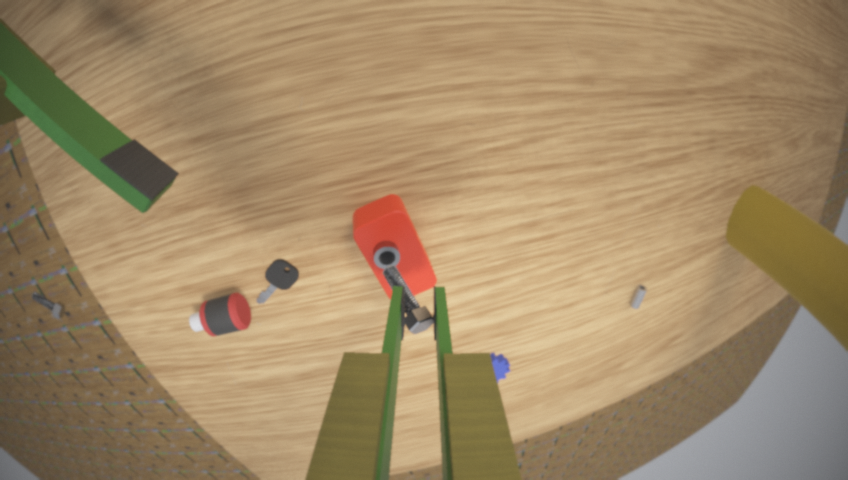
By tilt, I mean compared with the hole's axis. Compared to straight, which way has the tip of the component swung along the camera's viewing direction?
Toward the camera

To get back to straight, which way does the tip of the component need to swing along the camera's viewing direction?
Away from the camera

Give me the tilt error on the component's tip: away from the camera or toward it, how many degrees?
Toward the camera, 23°

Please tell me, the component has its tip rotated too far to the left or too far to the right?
Too far to the left.

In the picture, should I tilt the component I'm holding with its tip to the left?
No
